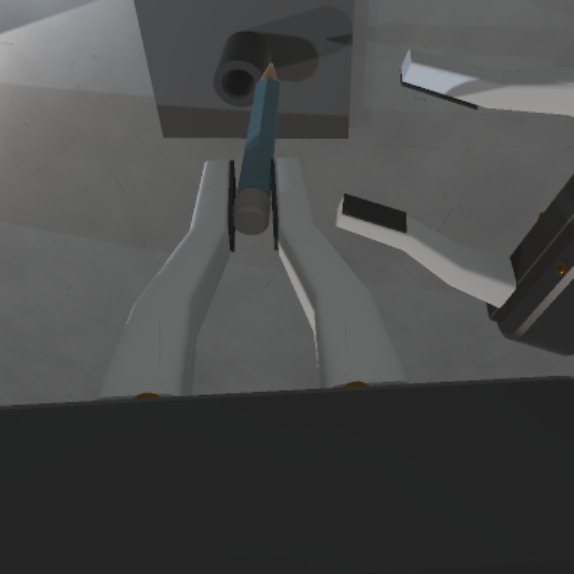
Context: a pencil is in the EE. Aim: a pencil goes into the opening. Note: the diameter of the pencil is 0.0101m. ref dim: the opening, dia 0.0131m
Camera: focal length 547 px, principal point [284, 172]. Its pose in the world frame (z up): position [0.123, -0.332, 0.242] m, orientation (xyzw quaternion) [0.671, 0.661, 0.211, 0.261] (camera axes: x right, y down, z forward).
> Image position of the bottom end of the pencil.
[271, 63]
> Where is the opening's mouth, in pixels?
[239, 84]
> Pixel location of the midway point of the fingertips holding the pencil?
[252, 175]
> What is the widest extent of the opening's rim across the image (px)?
31
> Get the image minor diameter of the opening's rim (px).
26
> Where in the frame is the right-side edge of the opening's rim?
[254, 87]
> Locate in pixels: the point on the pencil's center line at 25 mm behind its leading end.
[267, 91]
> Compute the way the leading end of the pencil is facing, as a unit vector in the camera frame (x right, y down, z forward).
[0.04, -0.58, 0.81]
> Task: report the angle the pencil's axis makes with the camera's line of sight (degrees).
24.6
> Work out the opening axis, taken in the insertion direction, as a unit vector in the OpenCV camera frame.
[0.06, -0.63, 0.77]
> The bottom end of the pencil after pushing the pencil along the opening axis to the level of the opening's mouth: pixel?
[271, 63]
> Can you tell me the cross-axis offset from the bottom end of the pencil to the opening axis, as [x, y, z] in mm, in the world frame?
[9.9, -14.4, 0.0]
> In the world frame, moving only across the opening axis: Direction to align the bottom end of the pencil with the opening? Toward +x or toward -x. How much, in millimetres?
10 mm +x
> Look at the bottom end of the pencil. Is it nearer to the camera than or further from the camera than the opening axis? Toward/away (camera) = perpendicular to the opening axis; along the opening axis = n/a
Nearer
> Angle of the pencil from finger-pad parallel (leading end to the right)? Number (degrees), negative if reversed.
+5.2
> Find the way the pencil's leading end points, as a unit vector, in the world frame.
[0.06, -0.03, -1.00]
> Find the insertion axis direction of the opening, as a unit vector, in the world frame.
[0.00, 0.00, -1.00]
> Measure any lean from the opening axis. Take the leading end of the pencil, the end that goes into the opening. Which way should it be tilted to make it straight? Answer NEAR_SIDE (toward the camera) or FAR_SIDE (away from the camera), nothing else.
NEAR_SIDE
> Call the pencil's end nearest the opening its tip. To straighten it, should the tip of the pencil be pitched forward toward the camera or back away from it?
The tip should be pitched forward toward the camera.
